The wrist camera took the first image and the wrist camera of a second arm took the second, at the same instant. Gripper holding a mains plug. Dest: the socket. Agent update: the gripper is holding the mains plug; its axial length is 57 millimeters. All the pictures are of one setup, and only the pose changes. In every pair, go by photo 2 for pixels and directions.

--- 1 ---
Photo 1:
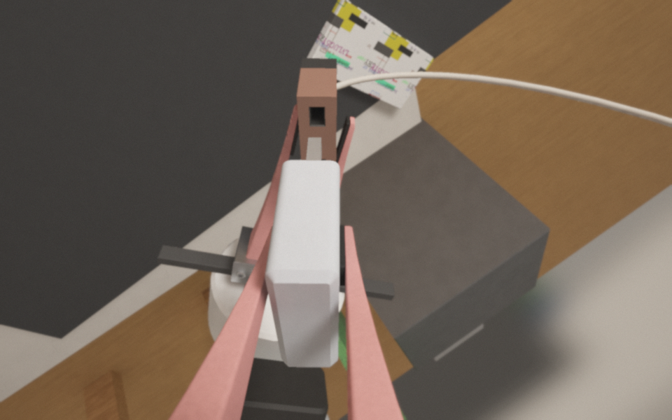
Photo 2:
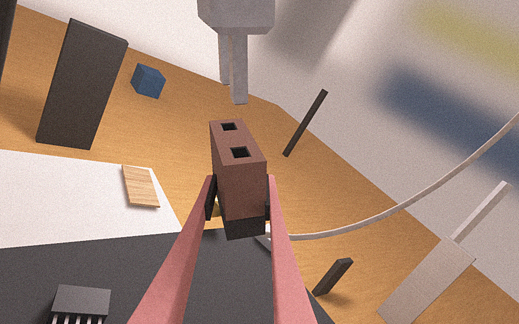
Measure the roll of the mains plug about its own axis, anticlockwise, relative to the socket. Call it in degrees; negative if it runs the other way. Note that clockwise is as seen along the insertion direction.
0
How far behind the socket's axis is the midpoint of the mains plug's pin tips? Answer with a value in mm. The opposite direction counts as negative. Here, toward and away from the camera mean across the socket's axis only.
0
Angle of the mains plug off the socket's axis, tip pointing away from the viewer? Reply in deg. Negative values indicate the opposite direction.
0
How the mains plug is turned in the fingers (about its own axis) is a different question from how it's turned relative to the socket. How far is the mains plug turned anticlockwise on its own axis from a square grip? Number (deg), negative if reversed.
0

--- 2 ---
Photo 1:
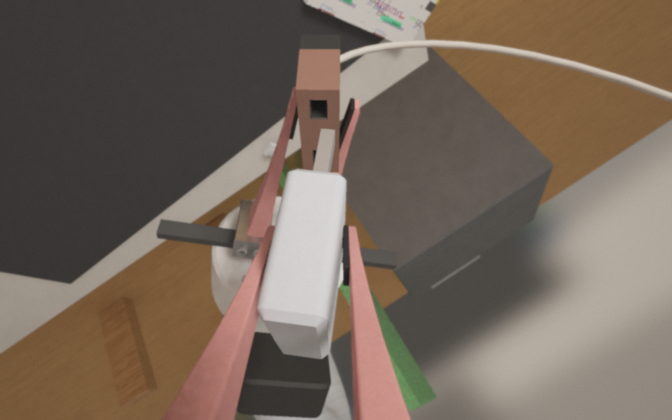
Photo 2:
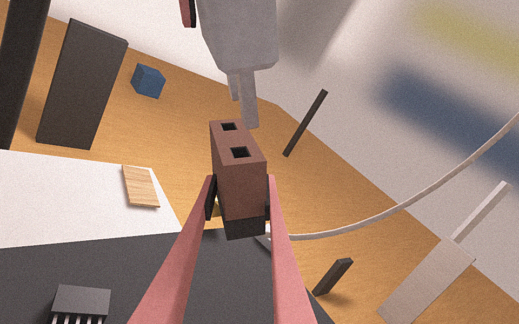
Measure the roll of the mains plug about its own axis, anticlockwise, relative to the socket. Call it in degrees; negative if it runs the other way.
0
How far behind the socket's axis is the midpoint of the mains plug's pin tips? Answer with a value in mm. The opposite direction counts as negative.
+1
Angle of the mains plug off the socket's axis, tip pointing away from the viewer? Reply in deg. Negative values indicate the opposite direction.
+6
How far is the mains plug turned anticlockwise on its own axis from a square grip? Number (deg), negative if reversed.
0

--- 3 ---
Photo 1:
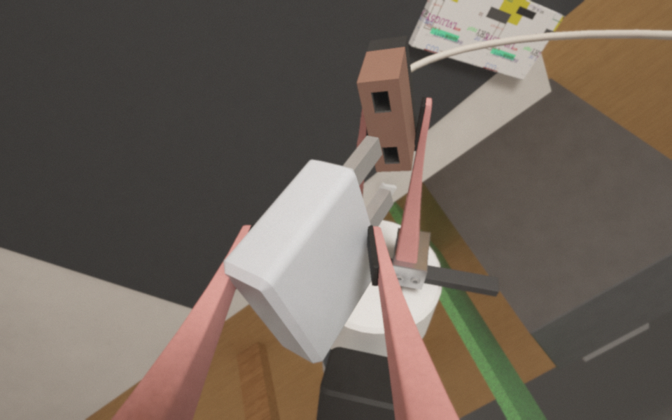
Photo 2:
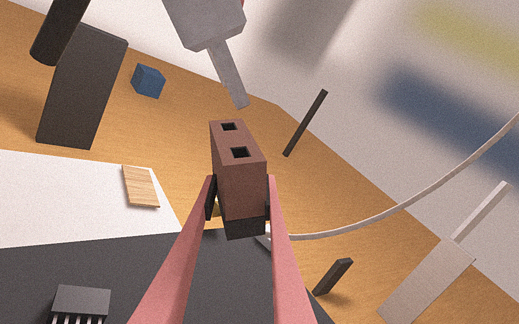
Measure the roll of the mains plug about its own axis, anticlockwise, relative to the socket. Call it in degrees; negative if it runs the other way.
+1
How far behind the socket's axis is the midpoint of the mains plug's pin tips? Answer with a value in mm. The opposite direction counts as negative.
-3
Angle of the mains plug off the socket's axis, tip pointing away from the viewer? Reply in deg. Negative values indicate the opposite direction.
+5
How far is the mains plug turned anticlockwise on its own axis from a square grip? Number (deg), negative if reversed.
+17

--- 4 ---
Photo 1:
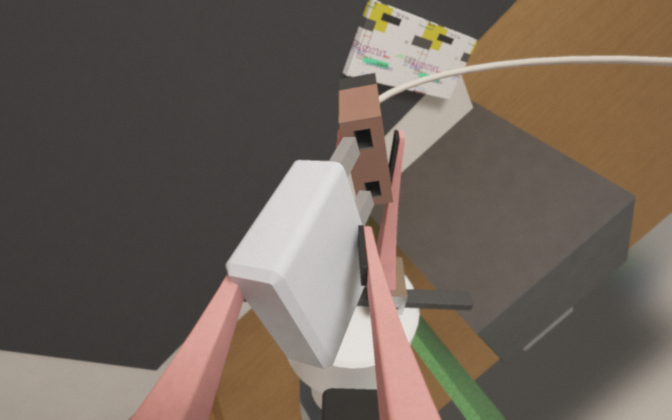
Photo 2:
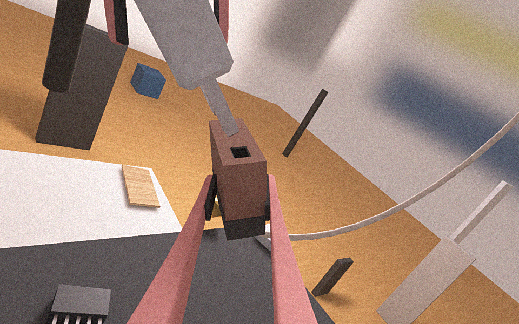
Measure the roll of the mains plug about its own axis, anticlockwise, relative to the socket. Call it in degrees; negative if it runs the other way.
+4
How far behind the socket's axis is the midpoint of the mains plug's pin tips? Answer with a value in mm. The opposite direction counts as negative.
+2
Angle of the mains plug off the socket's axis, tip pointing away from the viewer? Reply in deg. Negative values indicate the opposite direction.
+3
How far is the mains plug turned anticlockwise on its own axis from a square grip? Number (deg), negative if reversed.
+16

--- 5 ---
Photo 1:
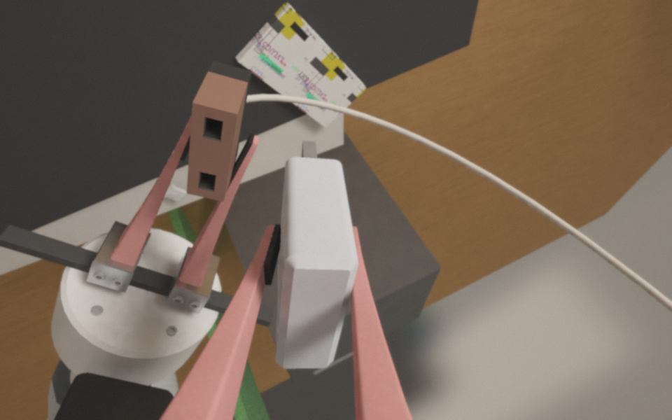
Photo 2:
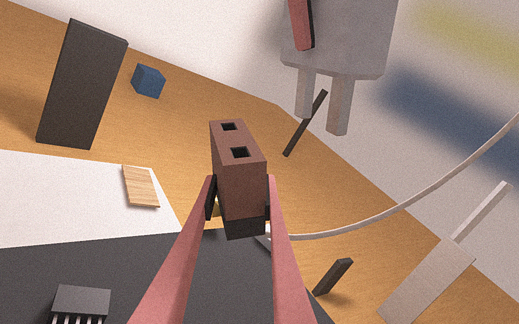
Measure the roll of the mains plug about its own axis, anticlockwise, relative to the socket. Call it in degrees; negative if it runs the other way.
+9
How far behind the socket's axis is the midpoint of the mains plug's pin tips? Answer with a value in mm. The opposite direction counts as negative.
+12
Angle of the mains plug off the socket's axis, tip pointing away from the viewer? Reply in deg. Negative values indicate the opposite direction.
-6
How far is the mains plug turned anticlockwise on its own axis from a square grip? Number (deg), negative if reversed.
-8
